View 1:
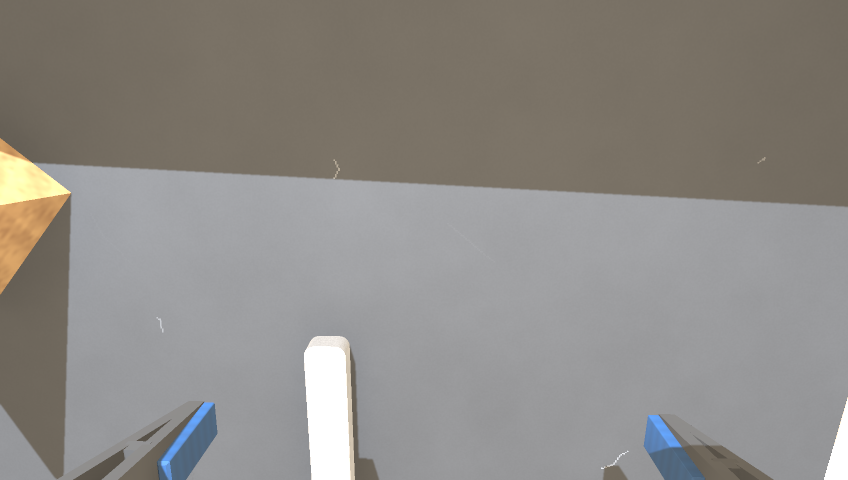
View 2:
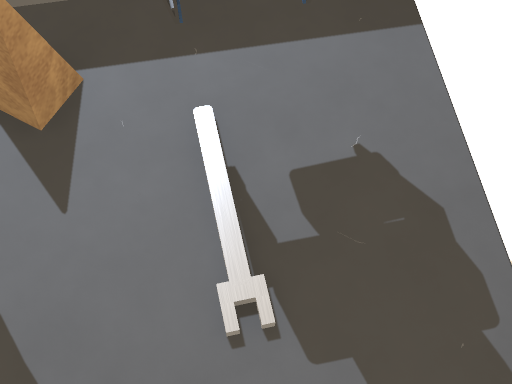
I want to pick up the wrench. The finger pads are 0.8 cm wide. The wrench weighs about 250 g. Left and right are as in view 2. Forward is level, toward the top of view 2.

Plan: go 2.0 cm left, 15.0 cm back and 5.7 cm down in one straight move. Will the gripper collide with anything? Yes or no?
No
